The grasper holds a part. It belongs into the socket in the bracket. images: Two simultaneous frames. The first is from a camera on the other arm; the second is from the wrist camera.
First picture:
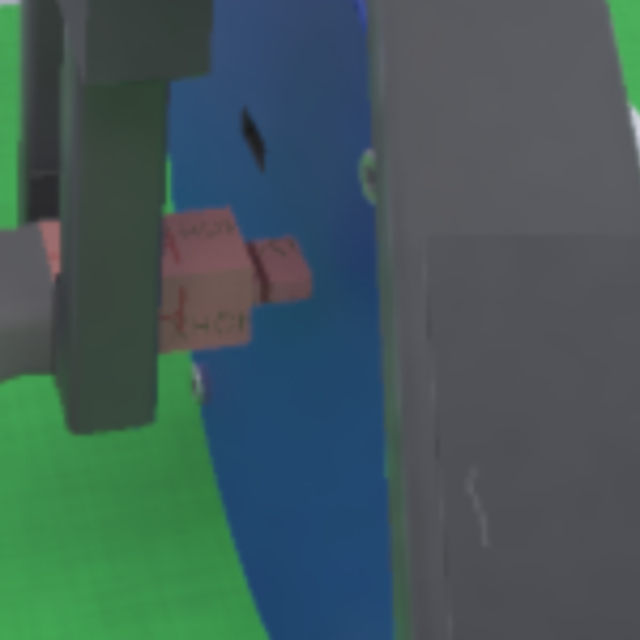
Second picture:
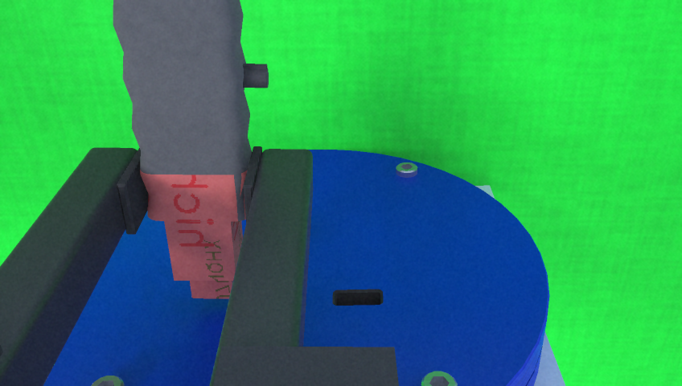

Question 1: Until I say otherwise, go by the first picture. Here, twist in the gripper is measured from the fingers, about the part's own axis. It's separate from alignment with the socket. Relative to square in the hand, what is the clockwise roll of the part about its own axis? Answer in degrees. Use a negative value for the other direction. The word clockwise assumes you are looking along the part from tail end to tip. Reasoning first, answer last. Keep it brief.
Across its tip, its midline runs from (301, 276) to (302, 257)
Square in the fingers, that would run from (301, 276) to (302, 257)
So it's rolled about 0°
Final answer: 0

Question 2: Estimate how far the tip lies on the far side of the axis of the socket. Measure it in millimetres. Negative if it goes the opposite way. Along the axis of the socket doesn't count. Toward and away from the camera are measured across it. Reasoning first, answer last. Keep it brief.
The first picture: tip at (302, 267), socket at (253, 138)
The second picture: tip at (214, 294), socket at (357, 297)
Let g be the gap along the axis, d the offset away from the first picture's camera, and s the offset downward in the first picture
s ≈ 17.2 mm
In the first picture it looks -4.0 mm out along the axis: 0.96 g + 0.28 d - 0.01 s = -4.0
In the second picture it looks -30.4 mm across the axis (right is positive): 0.8 d - 0.59 s = -30.4
Solving: g = 3.4 mm, d = -25.3 mm
Final answer: -25.3

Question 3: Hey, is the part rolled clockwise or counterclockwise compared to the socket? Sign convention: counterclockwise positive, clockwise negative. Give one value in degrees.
2

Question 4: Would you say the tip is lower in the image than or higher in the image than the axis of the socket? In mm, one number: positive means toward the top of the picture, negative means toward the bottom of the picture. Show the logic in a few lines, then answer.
Tip at (302, 267), socket at (253, 138)
Gap along the axis ≈ 3.2 mm
Pushed straight in, it lands at (326, 263)
Its miss has a component of 133.4 px toward the bottom of the picture
Scale that way ≈ 7.76 px/mm
Offset = 133.4 / 7.76 = 17.2 mm
Final answer: -17.2

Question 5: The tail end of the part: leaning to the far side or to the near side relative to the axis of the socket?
Far side

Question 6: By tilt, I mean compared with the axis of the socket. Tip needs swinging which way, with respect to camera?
Away from the camera.

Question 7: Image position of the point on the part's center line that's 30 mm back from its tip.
(63, 294)

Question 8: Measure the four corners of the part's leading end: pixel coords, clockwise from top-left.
(294, 237), (311, 277), (310, 296), (292, 256)

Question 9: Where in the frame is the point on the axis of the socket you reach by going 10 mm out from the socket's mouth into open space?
(183, 148)

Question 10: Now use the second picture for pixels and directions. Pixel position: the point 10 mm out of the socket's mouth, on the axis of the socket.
(356, 259)

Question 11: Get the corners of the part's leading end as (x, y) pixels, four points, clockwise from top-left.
(195, 289), (234, 289), (232, 298), (193, 298)

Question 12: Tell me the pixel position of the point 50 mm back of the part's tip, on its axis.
(185, 64)

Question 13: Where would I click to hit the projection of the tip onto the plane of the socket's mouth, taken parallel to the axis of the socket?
(216, 305)

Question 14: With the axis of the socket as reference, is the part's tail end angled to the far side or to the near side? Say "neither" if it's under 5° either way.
neither

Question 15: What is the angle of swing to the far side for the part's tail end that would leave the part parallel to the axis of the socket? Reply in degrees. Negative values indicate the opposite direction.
1
